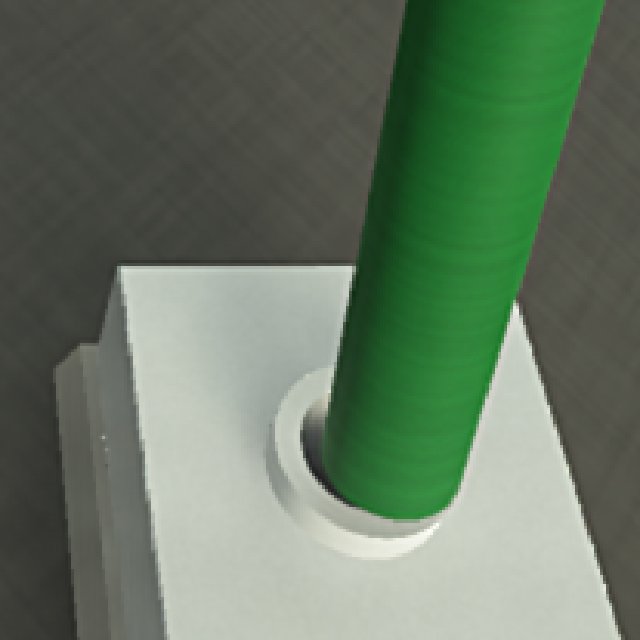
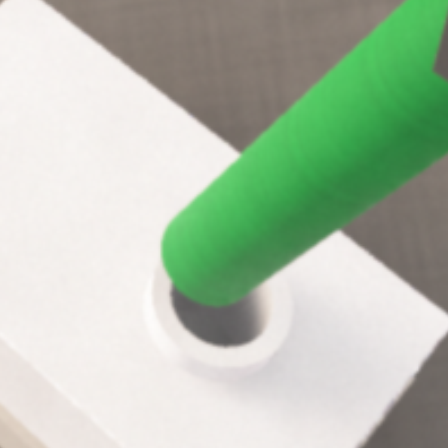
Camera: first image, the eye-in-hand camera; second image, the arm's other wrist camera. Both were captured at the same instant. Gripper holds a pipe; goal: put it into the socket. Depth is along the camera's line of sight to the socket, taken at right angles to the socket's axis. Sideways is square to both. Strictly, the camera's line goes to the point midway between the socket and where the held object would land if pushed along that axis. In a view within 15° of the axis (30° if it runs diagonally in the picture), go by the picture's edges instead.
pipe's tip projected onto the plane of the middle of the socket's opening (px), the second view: (198, 276)
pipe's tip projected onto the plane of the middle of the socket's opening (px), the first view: (373, 486)
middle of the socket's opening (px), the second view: (221, 298)
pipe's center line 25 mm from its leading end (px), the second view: (287, 192)
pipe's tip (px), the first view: (390, 460)
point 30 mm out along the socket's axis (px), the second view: (272, 207)

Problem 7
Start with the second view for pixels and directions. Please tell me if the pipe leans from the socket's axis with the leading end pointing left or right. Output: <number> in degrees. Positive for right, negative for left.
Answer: -12

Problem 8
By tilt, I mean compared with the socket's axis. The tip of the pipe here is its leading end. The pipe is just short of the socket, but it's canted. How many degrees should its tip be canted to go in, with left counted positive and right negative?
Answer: -12°
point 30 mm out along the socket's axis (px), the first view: (441, 324)
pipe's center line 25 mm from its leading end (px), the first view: (426, 312)
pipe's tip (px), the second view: (209, 255)

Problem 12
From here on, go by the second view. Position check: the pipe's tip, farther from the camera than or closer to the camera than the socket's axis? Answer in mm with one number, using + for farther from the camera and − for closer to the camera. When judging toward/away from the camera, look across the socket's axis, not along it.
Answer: 1
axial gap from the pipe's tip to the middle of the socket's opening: 7 mm
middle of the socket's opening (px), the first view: (367, 448)

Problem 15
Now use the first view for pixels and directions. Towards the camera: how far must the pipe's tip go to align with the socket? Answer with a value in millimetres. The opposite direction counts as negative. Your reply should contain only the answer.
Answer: -4

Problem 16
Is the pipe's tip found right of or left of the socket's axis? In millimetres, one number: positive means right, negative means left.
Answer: 3

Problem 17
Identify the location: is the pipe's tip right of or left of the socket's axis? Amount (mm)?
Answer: 3 mm right
